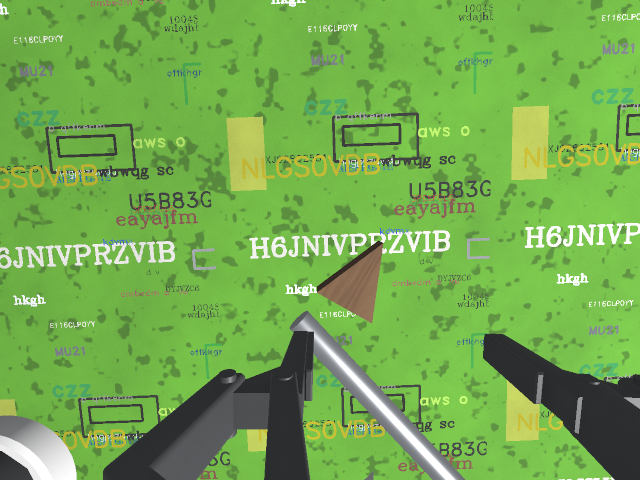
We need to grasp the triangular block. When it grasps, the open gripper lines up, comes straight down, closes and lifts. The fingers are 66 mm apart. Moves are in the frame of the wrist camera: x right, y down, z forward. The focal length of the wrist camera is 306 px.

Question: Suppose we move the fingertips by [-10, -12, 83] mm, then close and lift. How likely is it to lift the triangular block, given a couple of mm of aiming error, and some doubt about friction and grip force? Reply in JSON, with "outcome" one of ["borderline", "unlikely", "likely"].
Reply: {"outcome": "likely"}

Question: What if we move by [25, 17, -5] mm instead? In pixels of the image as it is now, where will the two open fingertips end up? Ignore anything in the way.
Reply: [381, 392] and [557, 395]

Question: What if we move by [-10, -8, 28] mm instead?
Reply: [293, 307] and [430, 309]

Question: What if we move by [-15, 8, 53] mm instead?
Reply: [289, 325] and [407, 327]

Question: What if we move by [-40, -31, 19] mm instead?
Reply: [226, 261] and [372, 263]
